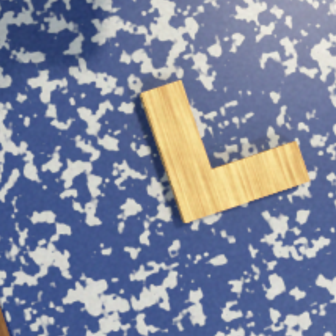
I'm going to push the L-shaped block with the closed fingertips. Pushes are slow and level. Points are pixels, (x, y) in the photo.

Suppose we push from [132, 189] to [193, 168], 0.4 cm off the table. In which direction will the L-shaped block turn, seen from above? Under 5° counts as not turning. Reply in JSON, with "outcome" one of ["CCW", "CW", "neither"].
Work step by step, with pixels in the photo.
In the photo, it goes mostly right.
The center of mass is at [212, 161].
The push's line passes through the center of mass.
Pushing right, through the center of mass, slides it with almost no turn.
Answer: {"outcome": "neither"}
